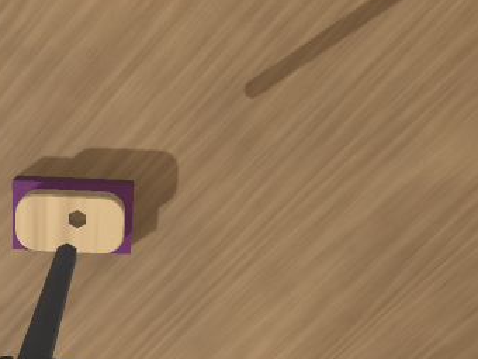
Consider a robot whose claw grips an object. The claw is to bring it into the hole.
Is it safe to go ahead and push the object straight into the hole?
Yes. It's lined up and straight, so slide it straight in.
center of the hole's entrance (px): (77, 219)
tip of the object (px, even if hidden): (67, 252)
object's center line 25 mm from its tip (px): (58, 282)
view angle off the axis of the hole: 16 degrees
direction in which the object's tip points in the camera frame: [0.03, -0.27, 0.96]
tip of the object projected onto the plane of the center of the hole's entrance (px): (77, 219)
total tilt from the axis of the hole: 0 degrees
